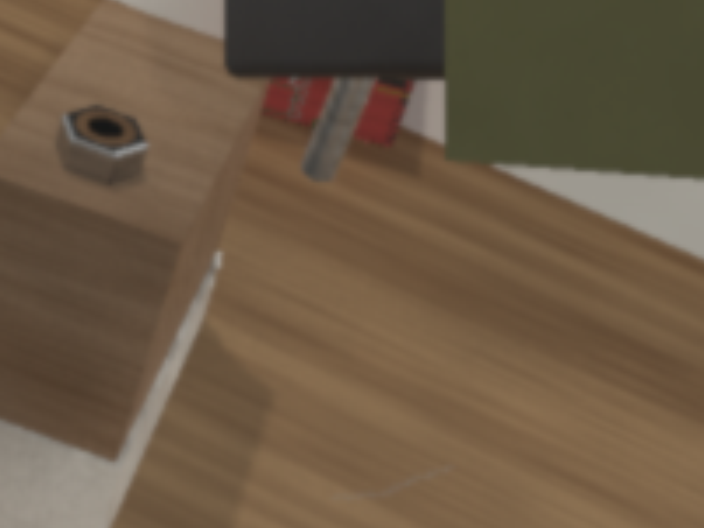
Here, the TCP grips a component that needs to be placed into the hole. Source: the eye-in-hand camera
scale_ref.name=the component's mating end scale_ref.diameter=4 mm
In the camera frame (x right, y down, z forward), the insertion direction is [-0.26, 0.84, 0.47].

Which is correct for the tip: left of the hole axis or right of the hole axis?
right

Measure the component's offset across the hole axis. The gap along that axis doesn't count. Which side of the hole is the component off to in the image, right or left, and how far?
Right, 24 mm

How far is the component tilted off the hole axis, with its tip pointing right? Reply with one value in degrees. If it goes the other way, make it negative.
-3

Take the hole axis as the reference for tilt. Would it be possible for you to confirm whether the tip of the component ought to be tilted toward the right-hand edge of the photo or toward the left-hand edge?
It ought to be tilted toward the right-hand edge.

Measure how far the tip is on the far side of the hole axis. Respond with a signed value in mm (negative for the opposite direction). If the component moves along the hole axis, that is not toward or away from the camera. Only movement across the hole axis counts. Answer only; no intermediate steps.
-10

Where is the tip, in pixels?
[316, 174]

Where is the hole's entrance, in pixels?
[105, 127]

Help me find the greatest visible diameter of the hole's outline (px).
39 px

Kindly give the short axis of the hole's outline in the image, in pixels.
20 px

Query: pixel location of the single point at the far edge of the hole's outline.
[109, 118]

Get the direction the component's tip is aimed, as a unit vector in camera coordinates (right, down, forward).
[-0.30, 0.80, 0.53]

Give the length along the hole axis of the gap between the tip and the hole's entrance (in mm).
8 mm

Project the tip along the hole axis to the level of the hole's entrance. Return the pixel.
[296, 233]
